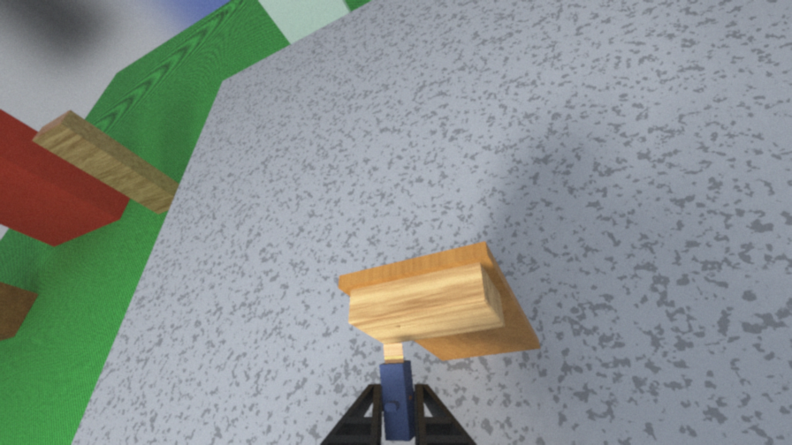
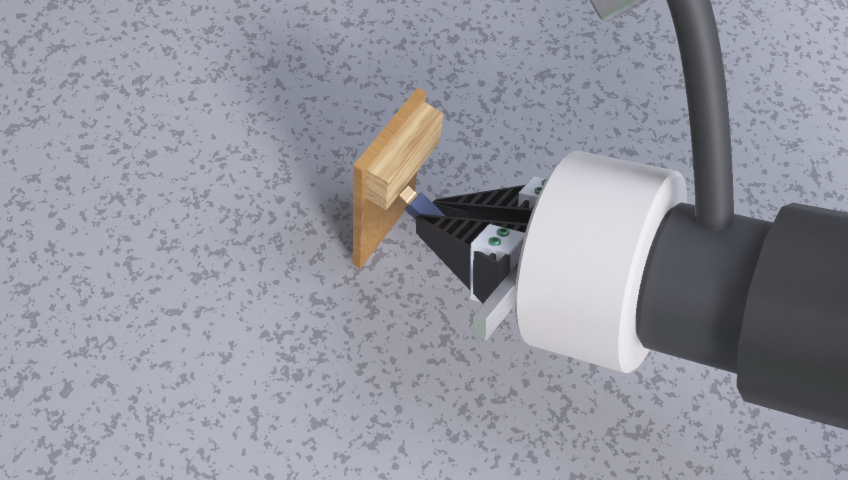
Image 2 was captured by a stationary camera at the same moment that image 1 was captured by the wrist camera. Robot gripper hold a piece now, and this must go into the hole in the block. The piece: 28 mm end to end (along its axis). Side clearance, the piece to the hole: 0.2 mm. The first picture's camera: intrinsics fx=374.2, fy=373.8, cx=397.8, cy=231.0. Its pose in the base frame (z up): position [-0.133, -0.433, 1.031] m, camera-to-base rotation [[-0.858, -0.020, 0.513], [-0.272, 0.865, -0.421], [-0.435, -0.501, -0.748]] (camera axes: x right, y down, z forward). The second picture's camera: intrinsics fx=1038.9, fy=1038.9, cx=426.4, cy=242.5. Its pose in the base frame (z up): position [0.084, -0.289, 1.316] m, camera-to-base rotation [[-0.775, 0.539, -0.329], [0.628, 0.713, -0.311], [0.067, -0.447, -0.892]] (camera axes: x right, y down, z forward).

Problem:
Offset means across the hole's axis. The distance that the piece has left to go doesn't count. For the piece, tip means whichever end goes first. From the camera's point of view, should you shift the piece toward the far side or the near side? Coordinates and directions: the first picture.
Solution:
The near side

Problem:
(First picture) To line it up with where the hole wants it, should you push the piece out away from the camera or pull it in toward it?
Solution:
Pull in

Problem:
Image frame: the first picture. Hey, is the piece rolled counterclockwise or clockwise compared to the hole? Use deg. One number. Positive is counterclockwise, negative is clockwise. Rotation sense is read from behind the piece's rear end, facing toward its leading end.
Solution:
-3

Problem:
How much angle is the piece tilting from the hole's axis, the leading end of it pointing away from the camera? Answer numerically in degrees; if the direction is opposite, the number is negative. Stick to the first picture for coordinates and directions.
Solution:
-21

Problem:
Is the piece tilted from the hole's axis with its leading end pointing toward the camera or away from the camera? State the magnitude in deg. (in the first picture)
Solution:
toward, 21°

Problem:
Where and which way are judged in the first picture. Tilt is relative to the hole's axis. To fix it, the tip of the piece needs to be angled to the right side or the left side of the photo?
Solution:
It needs to be angled to the right side.

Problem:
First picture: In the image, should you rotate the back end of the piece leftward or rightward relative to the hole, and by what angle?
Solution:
Leftward, 5°

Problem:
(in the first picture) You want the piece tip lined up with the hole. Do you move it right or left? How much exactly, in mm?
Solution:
right, 4.2 mm
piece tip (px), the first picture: (393, 343)
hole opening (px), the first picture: (406, 325)
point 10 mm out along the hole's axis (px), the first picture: (407, 358)
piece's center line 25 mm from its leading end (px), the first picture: (400, 426)
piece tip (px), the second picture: (403, 190)
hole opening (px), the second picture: (408, 168)
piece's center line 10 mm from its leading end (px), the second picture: (419, 207)
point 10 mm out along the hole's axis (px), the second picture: (427, 179)
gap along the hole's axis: 2.9 mm
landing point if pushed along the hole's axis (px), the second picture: (397, 187)
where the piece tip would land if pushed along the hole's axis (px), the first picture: (393, 334)
